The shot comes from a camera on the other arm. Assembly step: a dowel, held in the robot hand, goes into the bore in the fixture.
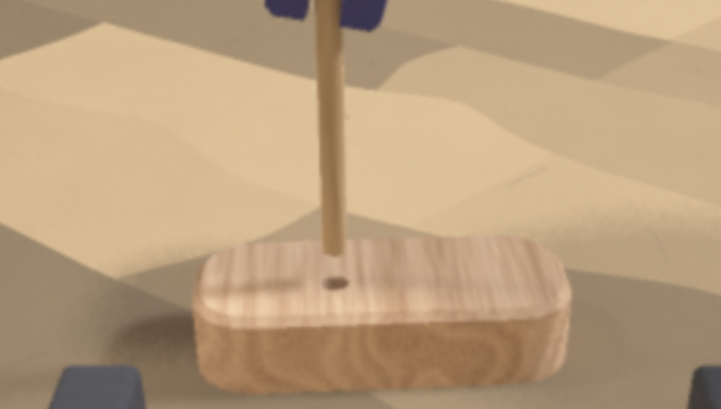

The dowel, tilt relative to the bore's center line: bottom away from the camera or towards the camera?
away

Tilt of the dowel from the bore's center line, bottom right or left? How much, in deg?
0 deg

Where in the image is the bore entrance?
(334, 283)

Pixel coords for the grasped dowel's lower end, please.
(335, 250)

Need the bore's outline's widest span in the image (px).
27 px

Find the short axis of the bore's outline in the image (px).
13 px

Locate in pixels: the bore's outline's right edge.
(347, 282)

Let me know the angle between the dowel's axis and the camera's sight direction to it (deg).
59 deg

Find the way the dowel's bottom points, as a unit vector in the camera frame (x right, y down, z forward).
[-0.01, 0.79, 0.61]

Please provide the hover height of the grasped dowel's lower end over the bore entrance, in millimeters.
6 mm

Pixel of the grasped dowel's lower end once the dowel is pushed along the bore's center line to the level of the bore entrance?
(335, 281)

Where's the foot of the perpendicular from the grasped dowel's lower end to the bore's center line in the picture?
(333, 251)
